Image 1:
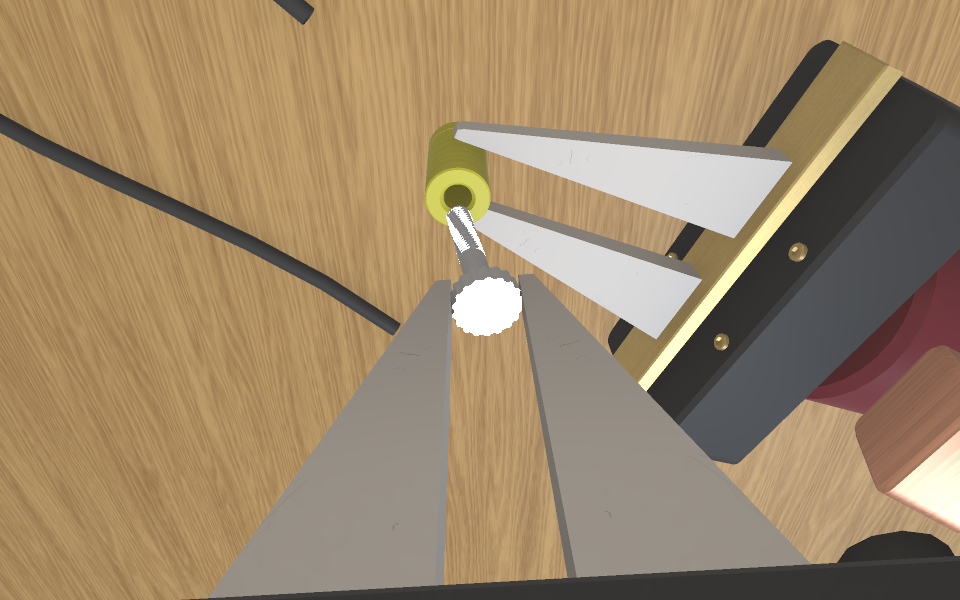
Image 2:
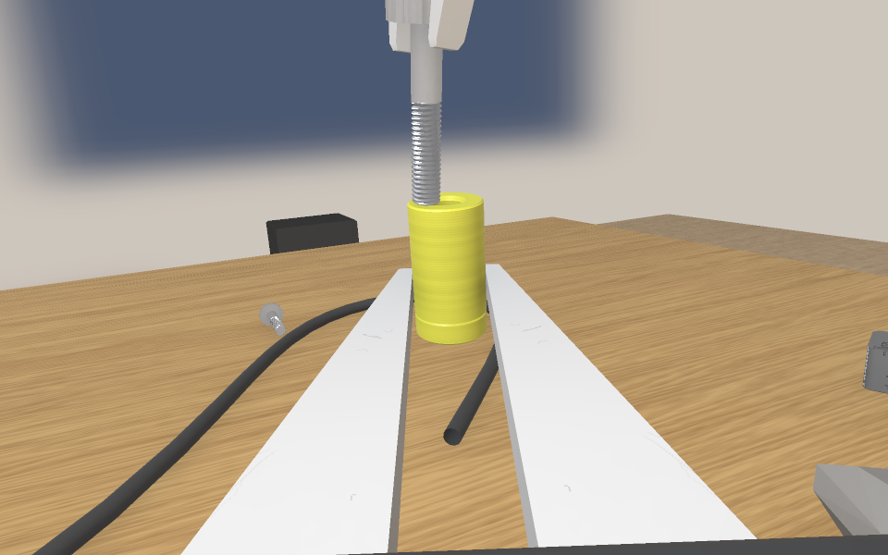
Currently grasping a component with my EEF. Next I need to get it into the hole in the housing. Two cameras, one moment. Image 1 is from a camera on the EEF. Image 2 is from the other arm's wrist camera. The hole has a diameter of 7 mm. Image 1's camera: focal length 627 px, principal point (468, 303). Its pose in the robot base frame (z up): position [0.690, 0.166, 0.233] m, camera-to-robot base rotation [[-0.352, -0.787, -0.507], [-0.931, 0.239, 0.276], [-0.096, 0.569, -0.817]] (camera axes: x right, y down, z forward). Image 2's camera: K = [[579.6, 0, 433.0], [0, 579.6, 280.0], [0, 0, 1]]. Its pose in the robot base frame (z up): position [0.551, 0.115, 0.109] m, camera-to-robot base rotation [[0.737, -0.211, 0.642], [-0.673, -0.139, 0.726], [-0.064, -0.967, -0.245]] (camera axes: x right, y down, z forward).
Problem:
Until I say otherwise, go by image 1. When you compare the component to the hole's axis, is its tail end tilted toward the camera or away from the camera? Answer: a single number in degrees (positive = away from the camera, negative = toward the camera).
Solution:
-0.5
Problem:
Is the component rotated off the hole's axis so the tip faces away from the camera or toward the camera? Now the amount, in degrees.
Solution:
away, 0.5°
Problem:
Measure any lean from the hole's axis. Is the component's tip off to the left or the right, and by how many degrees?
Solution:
The left, 8.5°
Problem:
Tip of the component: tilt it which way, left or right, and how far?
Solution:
8.5° to the right
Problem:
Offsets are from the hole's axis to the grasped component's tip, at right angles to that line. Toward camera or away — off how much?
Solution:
4 mm away from the camera.
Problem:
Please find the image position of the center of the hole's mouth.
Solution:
(457, 199)
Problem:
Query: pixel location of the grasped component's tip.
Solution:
(458, 215)
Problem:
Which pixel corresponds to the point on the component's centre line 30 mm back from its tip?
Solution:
(480, 284)
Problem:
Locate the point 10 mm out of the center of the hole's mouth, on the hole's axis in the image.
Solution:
(457, 219)
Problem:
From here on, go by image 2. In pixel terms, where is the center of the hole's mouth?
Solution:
(445, 200)
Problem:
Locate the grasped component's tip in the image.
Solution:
(426, 200)
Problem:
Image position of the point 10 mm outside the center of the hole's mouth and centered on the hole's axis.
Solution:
(442, 151)
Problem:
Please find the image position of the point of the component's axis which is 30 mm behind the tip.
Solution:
(426, 44)
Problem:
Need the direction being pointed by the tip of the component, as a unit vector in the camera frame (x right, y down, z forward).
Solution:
[-0.01, 0.88, 0.48]
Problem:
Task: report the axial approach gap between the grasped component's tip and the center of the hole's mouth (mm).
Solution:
1 mm
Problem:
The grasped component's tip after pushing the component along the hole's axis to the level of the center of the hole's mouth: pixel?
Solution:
(426, 203)
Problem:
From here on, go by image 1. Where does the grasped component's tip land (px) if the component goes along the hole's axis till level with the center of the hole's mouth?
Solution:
(458, 214)
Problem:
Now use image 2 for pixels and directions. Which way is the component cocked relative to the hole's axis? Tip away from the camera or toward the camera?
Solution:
away
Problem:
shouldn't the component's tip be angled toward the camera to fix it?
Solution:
yes
